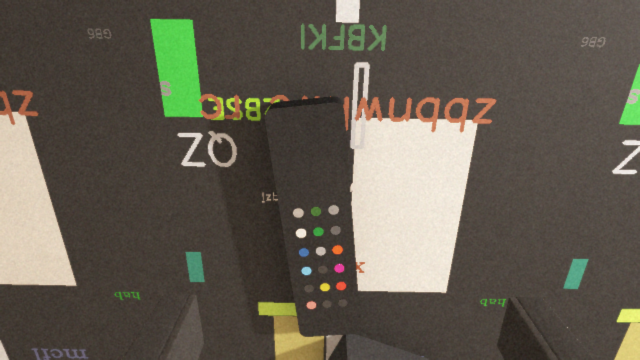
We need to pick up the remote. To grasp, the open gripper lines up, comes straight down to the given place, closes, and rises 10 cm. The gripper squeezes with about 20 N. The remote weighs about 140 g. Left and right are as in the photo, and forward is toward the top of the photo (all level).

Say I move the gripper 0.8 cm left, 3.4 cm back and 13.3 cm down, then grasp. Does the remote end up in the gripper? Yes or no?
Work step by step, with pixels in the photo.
Open fingertips: [252, 218] and [400, 219]
Their height above the table: 1.0 cm
Way in: clear.
The fingers overlap it by 1.0 cm from their tips.
Width at the pads: 4.9 cm
Once gripped, the pads press on it head-on.
Weight: about 140 g
Center of mass: [319, 229], 0.9 cm horizontally from the middle of where it's gripped
The pads can hold that.
Answer: Yes

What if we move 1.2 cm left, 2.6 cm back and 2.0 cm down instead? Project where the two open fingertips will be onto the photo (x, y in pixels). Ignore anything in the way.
[194, 330] and [441, 333]

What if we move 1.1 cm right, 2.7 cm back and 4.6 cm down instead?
[257, 292] and [472, 294]
